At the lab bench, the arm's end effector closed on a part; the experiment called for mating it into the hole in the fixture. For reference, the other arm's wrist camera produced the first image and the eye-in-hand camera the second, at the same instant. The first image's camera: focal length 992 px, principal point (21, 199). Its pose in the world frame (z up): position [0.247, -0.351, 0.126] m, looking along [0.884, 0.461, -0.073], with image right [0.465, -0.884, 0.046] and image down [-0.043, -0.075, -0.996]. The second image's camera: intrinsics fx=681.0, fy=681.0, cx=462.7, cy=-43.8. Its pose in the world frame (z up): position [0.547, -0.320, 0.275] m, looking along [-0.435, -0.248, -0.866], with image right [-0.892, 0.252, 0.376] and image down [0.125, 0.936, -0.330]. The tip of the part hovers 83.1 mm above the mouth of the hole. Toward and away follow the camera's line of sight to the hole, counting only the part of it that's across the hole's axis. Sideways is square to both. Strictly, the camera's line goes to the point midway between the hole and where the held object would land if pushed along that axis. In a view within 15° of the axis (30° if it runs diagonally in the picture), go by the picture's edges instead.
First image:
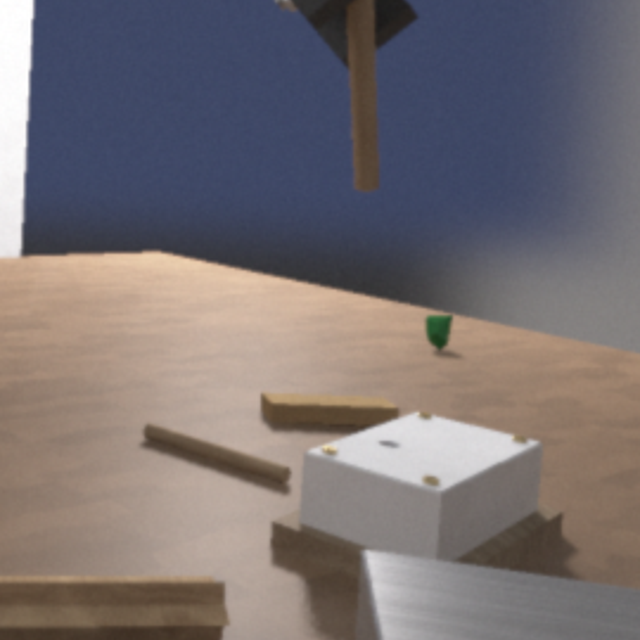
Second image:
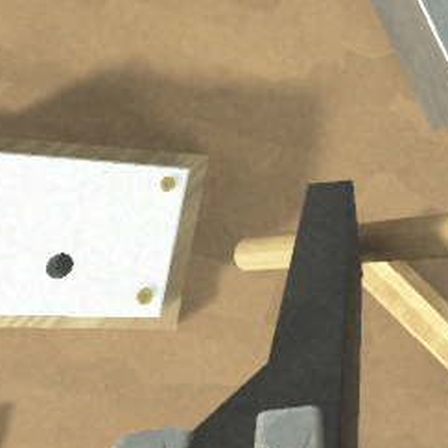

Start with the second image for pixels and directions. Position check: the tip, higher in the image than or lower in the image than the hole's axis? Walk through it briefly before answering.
Tip at (248, 253), hole at (59, 266)
Gap along the axis ≈ 83.1 mm
Pushed straight in, it lands at (221, 241)
Its miss has a component of 22.4 px up in the image
Scale that way ≈ 3.64 px/mm
Offset = 22.4 / 3.64 = 6.2 mm
Answer: Higher
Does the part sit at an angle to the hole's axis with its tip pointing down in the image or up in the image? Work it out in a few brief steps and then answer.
Tip at (248, 253)
50 mm back along its center line: (407, 238)
If it were straight, that would be at (284, 269)
The difference has a component of 27.0 px up in the image
At about 7.04 px/mm, that's 27.0 / 7.04 = 3.8 mm
Its back end leans asin(3.8 / 50) = 4° that way, so its tip points down in the image
Answer: Down
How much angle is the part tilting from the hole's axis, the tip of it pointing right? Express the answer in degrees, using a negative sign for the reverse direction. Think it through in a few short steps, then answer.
Tip at (248, 253)
50 mm back along its center line: (407, 238)
If it were straight, that would be at (284, 269)
The difference has a component of 127.6 px right
At about 6.36 px/mm, that's 127.6 / 6.36 = 20.1 mm
Its back end leans asin(20.1 / 50) = 24° that way, so its tip points left
Answer: -24
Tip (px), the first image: (367, 186)
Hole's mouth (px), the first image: (389, 444)
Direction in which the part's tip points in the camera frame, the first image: [0.18, 0.89, 0.41]
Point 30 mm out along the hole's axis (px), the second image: (43, 273)
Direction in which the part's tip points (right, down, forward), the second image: [-0.72, 0.32, 0.62]
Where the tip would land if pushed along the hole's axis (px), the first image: (346, 480)
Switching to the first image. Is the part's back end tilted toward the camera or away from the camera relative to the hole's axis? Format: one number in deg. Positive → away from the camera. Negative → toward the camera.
-24
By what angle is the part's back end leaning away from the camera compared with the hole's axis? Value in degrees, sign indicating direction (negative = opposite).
-24
